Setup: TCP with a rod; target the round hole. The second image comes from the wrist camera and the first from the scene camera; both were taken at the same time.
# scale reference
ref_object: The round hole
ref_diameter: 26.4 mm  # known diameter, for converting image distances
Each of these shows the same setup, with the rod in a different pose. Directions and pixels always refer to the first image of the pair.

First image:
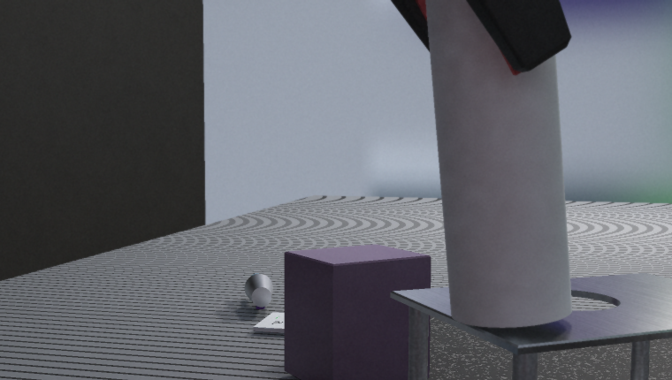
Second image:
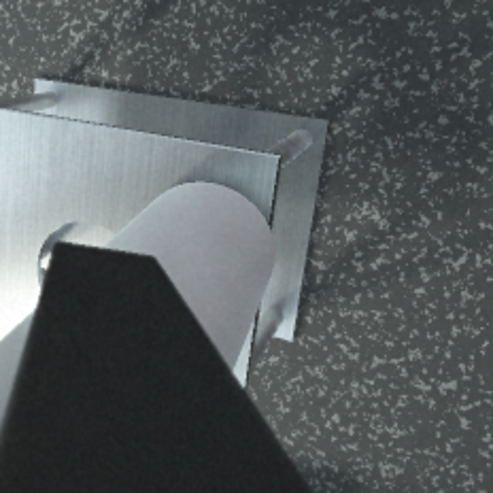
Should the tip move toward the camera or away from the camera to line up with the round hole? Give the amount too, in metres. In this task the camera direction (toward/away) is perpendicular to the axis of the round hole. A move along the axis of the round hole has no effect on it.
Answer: Away, 0.026 m
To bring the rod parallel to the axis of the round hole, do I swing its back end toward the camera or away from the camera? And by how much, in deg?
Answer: Away, 2°
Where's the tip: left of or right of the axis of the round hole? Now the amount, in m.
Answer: Left, 0.012 m
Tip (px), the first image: [510, 311]
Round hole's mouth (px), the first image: [564, 299]
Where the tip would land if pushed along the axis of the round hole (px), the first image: [510, 319]
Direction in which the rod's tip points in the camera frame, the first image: [0.09, 0.99, 0.11]

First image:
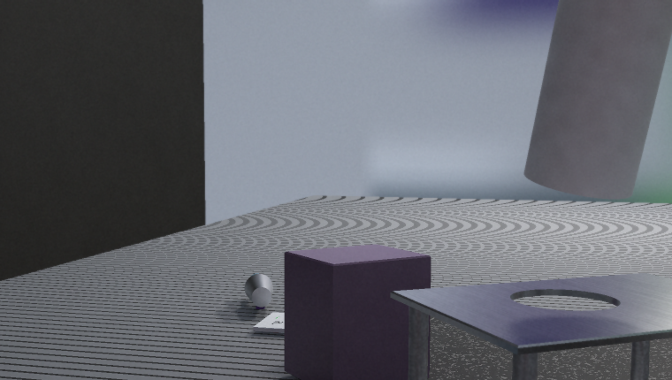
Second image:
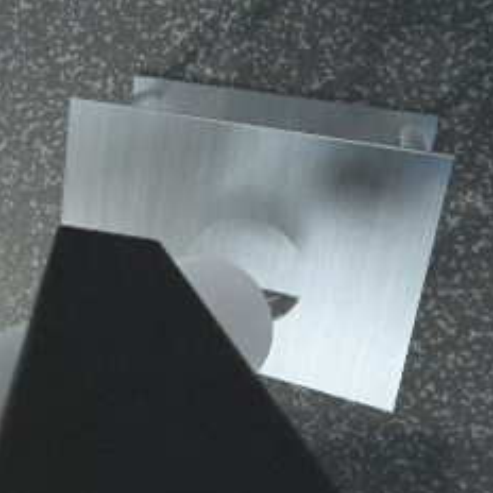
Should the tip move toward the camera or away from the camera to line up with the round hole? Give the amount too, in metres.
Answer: Toward, 0.001 m
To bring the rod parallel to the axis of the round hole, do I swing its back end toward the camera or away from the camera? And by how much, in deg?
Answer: Away, 9°
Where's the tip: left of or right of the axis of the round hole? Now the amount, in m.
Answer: Right, 0.002 m
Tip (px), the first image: [577, 182]
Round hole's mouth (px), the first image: [564, 299]
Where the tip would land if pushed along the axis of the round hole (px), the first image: [573, 298]
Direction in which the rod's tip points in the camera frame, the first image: [-0.13, 0.95, 0.29]

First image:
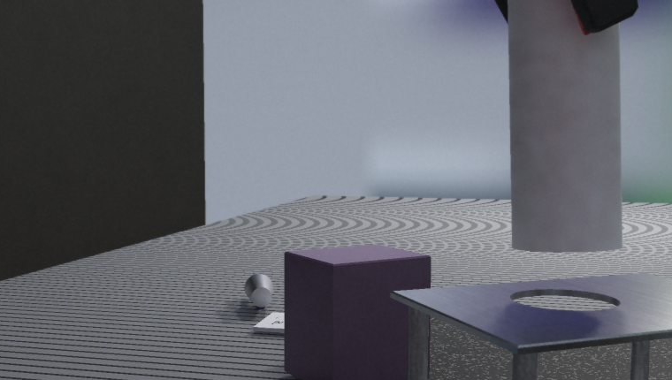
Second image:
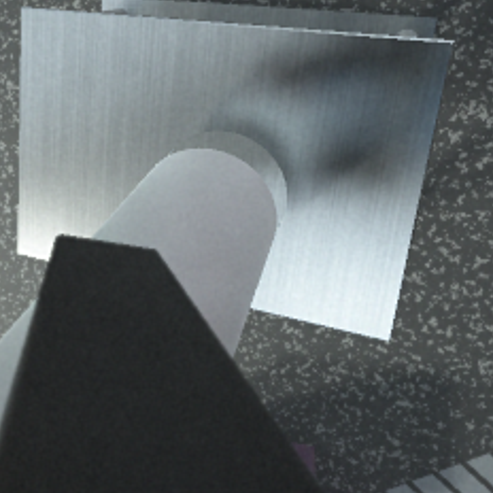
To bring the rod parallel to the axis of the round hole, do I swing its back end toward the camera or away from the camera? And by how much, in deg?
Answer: Toward, 3°
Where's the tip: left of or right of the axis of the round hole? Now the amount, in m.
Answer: 0.000 m
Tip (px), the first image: [566, 247]
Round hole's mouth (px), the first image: [564, 299]
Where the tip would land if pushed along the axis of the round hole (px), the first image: [564, 299]
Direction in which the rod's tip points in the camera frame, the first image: [0.03, 1.00, 0.04]

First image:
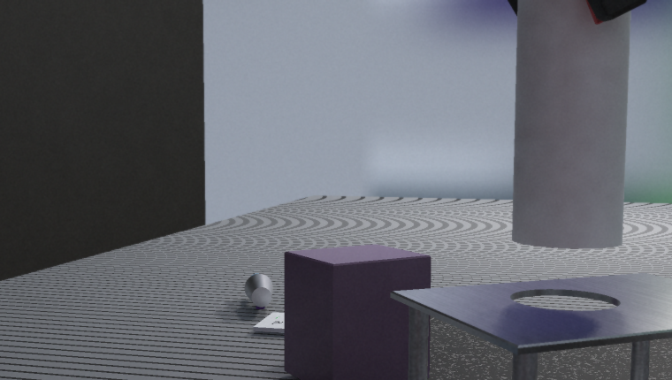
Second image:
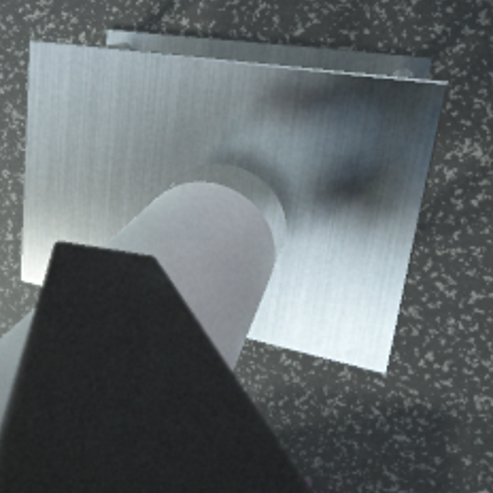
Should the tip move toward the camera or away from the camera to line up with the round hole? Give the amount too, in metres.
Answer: 0.000 m
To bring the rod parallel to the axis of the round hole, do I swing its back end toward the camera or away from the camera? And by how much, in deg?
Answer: 0°
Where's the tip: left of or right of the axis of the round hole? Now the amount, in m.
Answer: 0.000 m
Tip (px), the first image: [566, 241]
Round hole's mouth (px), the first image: [564, 299]
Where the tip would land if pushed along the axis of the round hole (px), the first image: [564, 299]
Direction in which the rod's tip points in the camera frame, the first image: [0.00, 1.00, 0.09]
